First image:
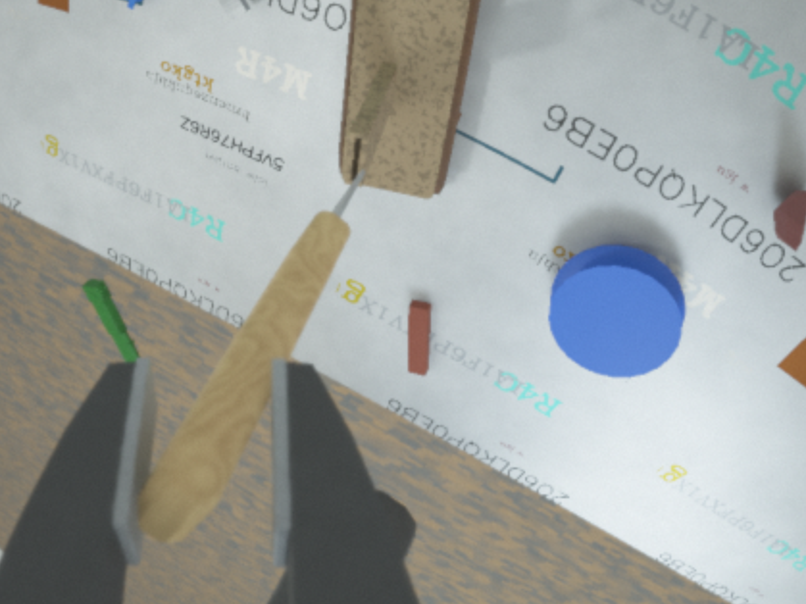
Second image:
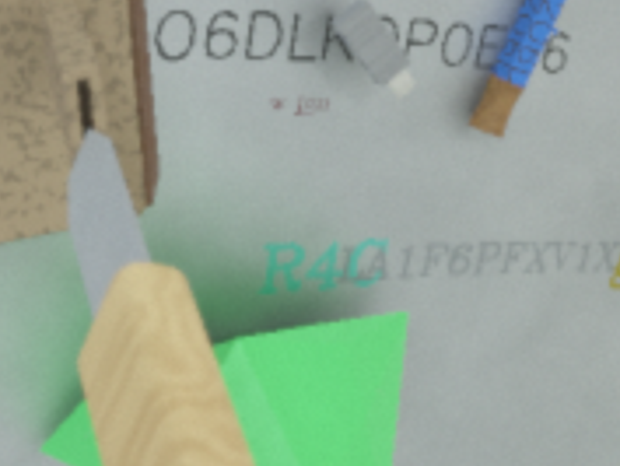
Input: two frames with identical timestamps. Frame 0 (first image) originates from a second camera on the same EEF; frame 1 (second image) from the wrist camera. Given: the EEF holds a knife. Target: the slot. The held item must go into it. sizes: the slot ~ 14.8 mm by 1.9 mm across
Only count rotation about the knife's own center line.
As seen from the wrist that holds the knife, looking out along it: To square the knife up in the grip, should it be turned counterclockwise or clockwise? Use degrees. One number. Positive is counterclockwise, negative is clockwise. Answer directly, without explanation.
29
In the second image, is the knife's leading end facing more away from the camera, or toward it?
away
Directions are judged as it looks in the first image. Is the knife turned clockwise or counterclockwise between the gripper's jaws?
clockwise
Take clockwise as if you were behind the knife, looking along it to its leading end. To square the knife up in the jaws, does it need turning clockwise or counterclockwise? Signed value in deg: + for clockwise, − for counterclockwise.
-29
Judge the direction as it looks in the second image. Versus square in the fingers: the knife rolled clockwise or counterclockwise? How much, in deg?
clockwise, 29°
